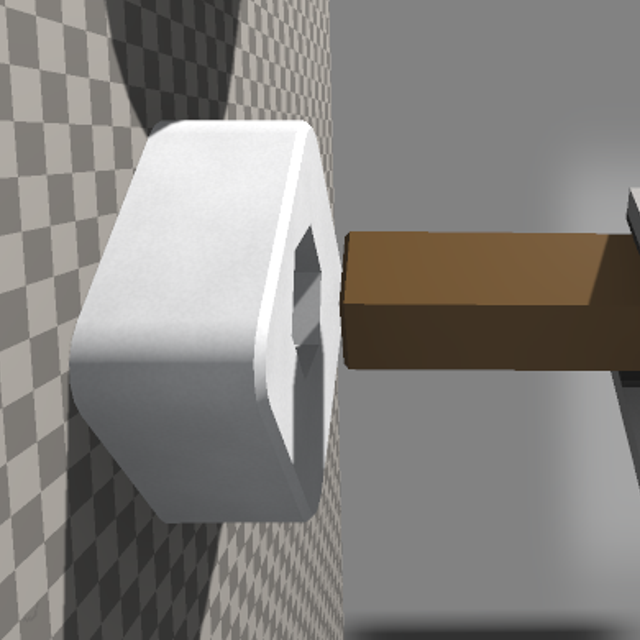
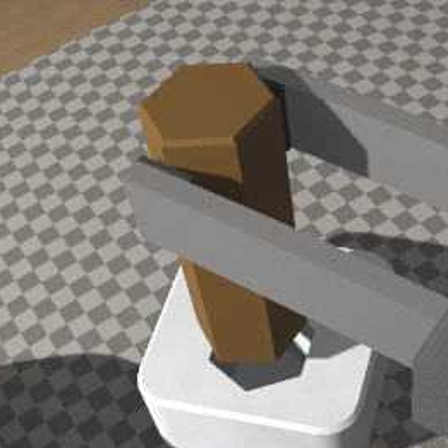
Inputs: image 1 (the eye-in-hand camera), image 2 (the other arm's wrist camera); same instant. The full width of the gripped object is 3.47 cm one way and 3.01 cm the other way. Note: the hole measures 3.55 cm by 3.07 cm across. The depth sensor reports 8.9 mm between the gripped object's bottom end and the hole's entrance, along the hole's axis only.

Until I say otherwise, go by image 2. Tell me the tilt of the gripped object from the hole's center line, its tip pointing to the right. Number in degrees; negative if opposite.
-0.4

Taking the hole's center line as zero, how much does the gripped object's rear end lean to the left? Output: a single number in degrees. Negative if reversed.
-0.4

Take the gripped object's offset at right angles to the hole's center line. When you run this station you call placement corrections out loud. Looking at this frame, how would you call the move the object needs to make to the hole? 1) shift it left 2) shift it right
2

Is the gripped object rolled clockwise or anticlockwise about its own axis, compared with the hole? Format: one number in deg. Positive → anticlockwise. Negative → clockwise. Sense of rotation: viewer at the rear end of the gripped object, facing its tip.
-18.7

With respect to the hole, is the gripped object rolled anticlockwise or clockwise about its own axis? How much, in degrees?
18.7 degrees clockwise

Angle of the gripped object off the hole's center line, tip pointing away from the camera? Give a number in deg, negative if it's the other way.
-1.0

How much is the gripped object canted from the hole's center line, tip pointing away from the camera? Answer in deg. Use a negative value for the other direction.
-1.0

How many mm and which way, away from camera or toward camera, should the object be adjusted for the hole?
2.3 mm toward the camera.

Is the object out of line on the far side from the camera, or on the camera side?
On the far side from the camera, 2.3 mm.
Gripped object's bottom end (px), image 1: [349, 297]
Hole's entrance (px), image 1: [307, 301]
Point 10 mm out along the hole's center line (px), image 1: [352, 300]
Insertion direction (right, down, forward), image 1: [-1.00, 0.00, -0.01]
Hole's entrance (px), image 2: [261, 344]
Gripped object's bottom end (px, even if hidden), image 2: [252, 324]
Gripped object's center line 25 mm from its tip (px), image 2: [242, 274]
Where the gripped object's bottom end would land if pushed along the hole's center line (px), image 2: [256, 339]
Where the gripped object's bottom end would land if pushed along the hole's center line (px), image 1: [310, 297]

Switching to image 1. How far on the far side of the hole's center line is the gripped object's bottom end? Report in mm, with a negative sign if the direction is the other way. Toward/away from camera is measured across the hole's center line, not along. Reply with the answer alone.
2.5

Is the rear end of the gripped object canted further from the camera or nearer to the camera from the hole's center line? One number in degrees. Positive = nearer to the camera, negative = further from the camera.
-1.0
